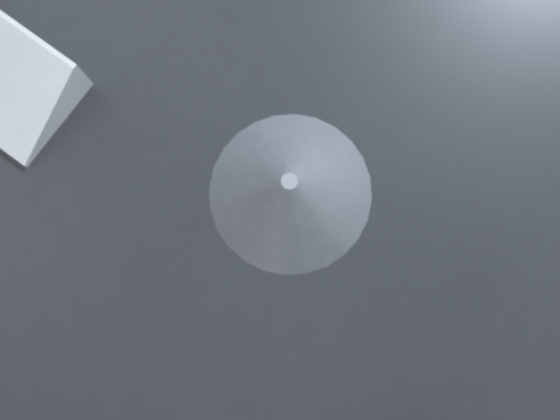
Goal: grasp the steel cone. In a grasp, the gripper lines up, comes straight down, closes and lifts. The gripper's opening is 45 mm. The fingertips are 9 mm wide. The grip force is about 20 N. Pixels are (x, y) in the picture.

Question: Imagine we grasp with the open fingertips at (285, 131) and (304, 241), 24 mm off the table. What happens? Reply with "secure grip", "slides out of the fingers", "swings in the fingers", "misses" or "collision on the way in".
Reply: slides out of the fingers
